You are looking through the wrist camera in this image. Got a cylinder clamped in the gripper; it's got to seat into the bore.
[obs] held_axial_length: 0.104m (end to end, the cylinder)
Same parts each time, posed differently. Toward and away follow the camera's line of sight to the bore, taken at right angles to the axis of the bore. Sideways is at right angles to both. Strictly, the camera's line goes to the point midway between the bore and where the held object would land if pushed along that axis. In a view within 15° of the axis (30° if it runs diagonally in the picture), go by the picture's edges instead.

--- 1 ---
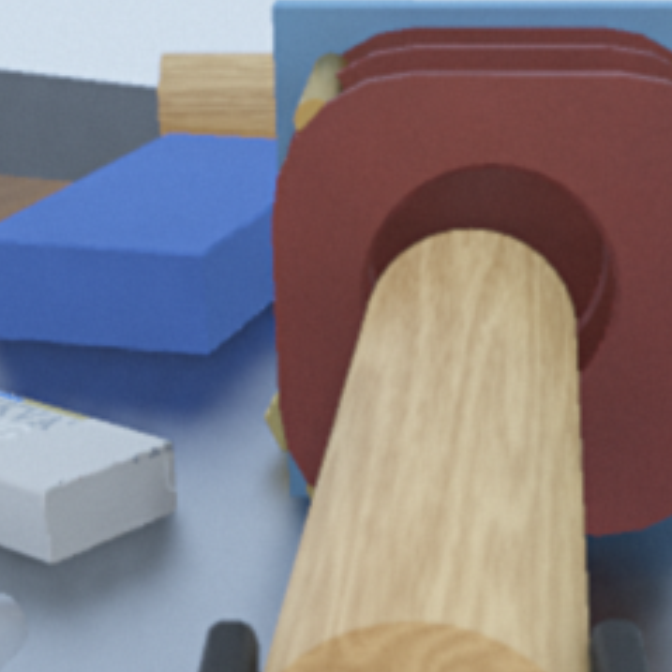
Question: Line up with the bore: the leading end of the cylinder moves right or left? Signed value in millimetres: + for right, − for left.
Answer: 2.6
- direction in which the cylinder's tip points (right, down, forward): [0.06, -0.50, 0.87]

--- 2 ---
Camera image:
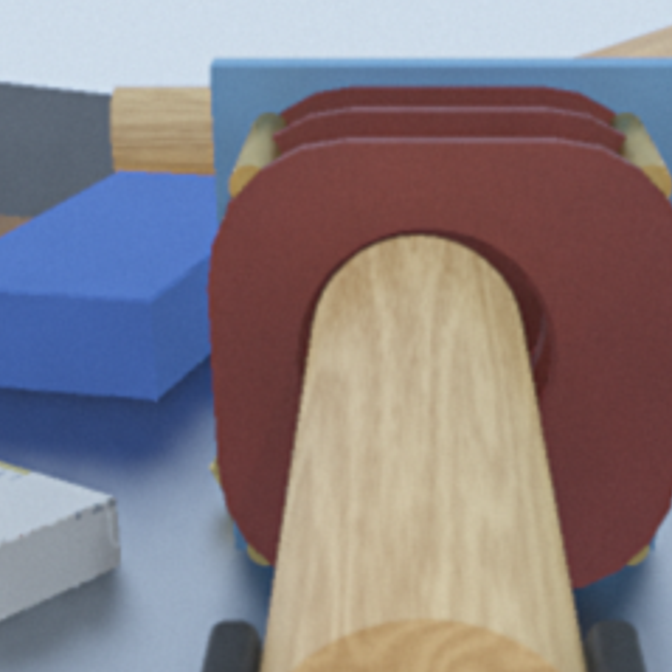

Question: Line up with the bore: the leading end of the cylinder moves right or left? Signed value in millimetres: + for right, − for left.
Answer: 1.2
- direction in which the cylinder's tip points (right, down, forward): [-0.01, -0.49, 0.87]

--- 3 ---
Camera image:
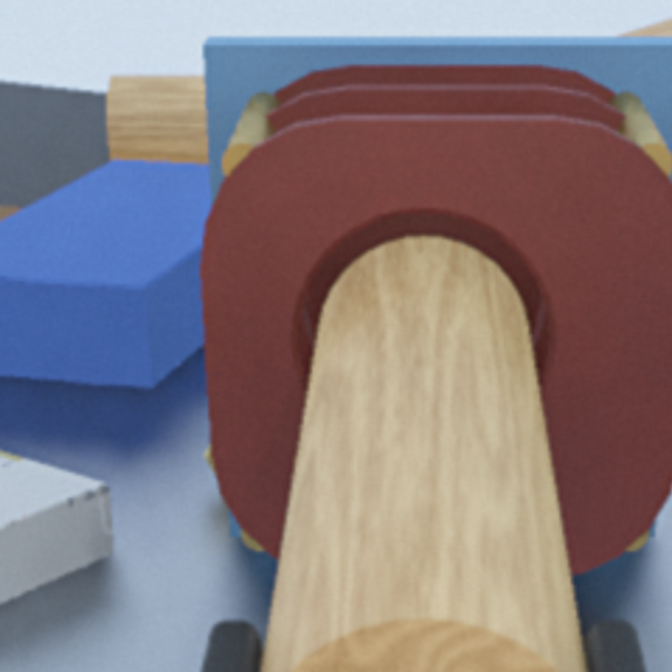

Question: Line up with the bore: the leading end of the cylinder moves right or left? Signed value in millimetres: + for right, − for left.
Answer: 0.0
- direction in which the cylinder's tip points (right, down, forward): [0.00, -0.49, 0.87]

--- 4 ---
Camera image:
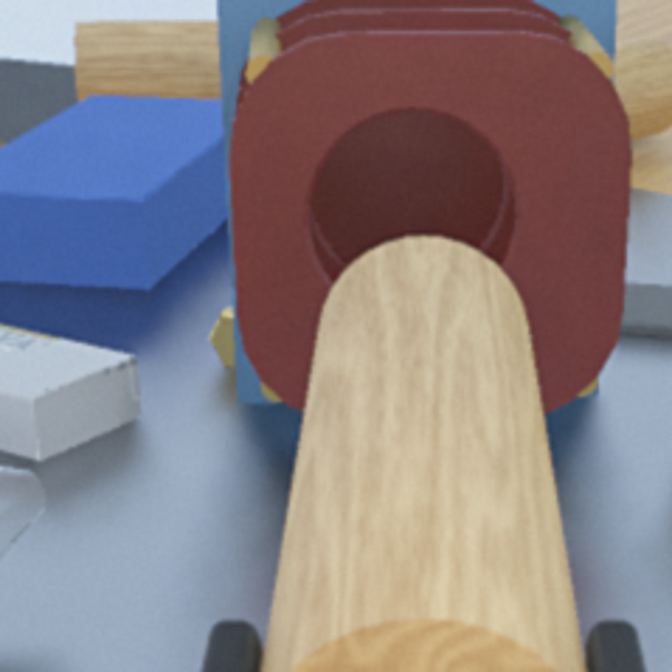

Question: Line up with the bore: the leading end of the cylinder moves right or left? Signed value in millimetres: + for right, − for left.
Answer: 1.5
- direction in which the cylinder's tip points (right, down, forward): [0.00, -0.49, 0.87]

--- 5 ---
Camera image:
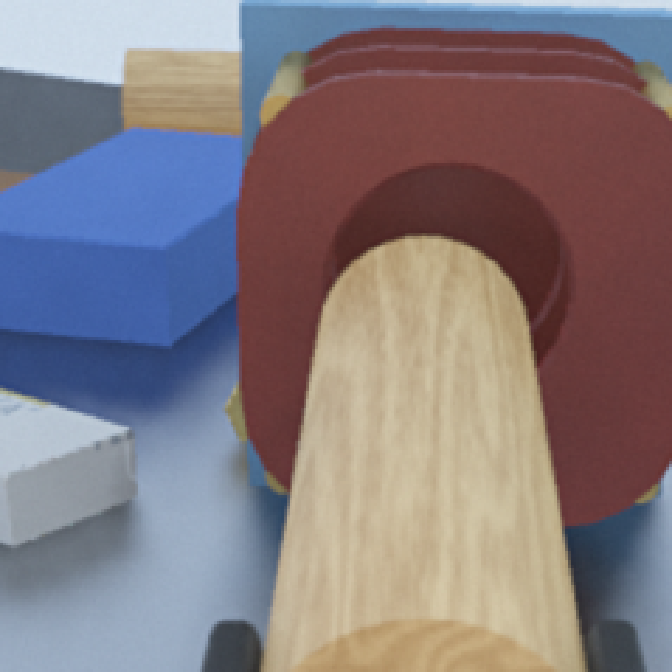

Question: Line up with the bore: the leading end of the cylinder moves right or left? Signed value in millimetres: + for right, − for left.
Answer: 3.2
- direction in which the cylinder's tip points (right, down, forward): [0.00, -0.49, 0.87]

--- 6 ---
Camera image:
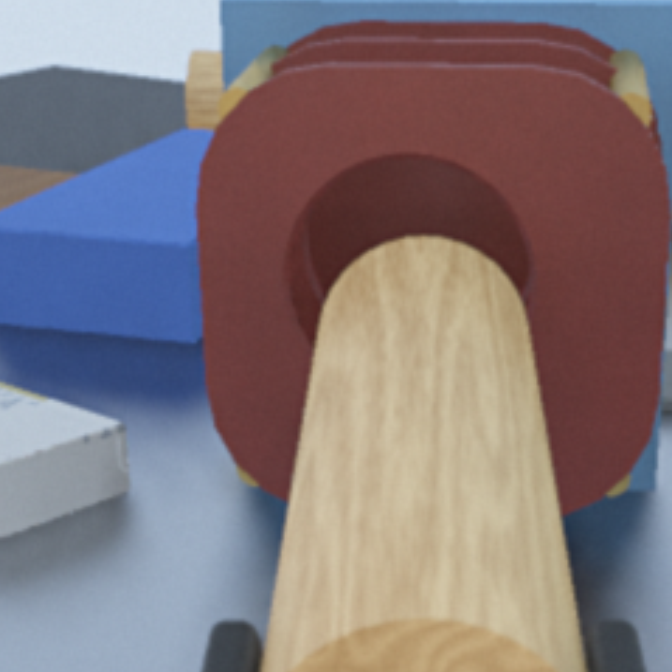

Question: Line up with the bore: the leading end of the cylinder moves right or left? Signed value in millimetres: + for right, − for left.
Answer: -3.6
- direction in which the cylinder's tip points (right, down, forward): [0.00, -0.49, 0.87]

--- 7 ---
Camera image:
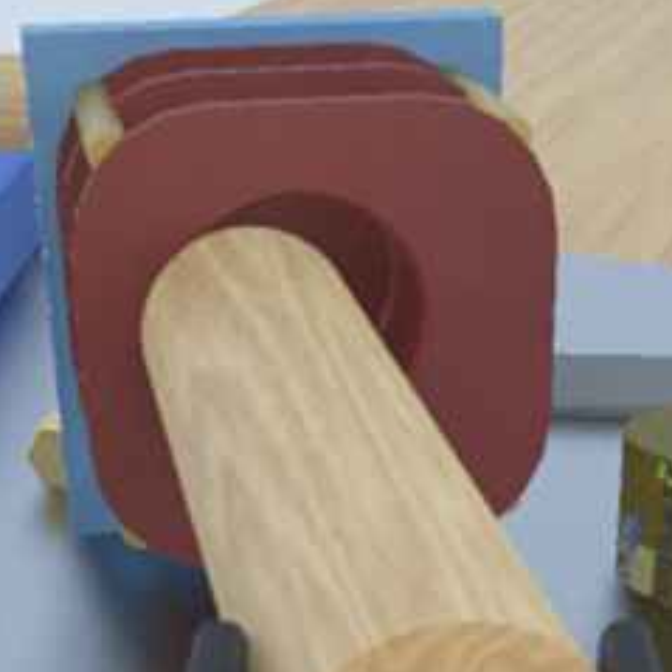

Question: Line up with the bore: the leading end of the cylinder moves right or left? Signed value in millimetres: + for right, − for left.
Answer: 6.0
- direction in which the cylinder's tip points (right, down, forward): [-0.22, -0.49, 0.84]

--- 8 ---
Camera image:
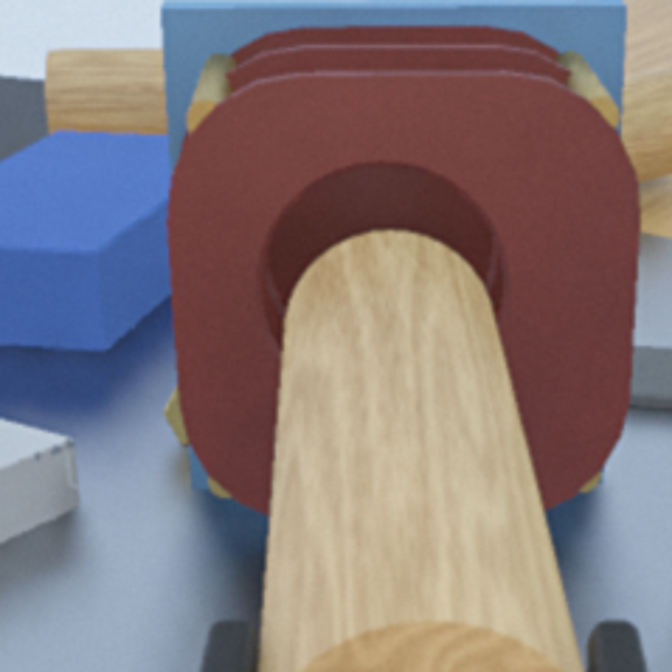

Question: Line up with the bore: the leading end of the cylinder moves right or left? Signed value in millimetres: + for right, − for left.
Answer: -0.4
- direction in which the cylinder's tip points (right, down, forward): [-0.04, -0.49, 0.87]
